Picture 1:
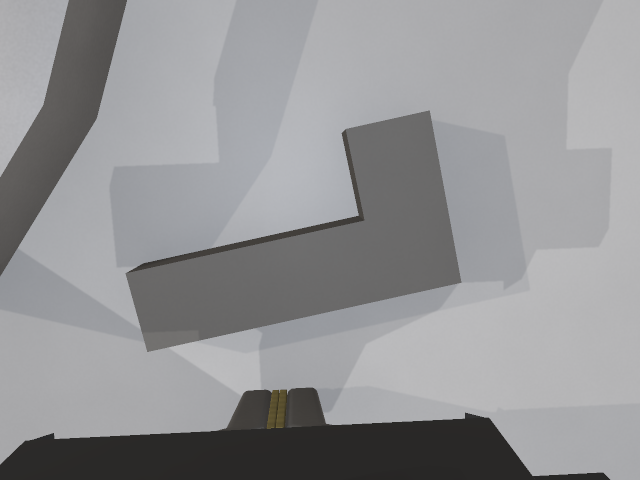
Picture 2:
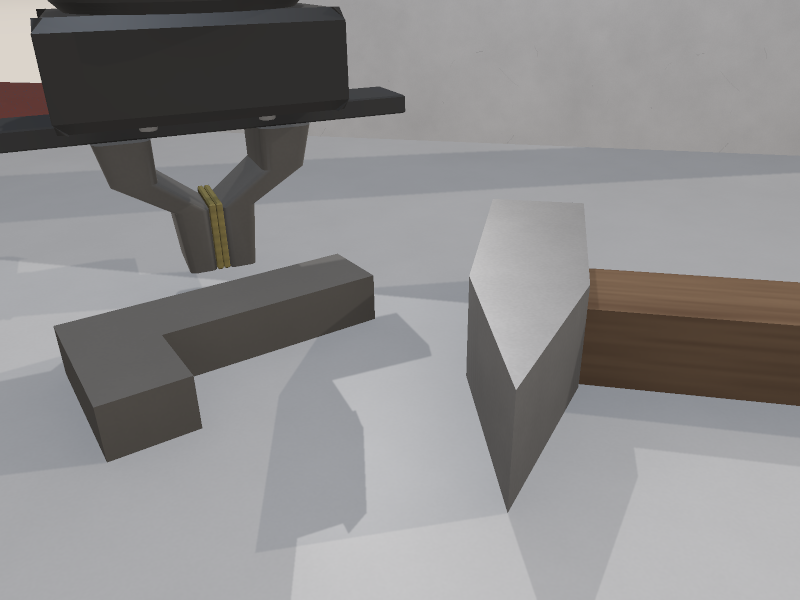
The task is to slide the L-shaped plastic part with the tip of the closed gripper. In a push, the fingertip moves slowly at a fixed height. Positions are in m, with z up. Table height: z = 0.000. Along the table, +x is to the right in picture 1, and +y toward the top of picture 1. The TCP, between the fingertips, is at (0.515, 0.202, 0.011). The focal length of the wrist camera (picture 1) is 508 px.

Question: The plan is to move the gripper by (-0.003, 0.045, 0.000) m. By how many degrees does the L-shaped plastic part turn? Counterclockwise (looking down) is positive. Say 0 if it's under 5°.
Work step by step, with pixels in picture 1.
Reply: The push goes from (281, 427) to (268, 274).
In picture 1, it goes mostly up.
The center of mass is at (316, 249).
The push's line passes left of the center of mass.
Pushing up, left of the center of mass, turns it clockwise.
Answer: -22
